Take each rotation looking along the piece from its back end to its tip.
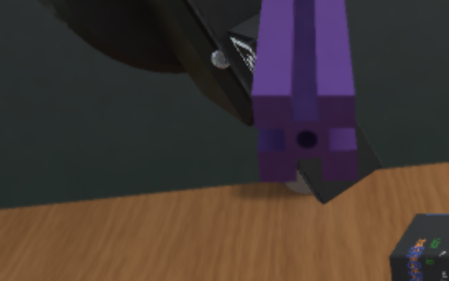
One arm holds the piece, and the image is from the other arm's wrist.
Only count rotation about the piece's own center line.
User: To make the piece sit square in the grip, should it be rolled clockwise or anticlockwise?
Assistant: Clockwise
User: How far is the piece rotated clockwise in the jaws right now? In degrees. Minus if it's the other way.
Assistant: -25
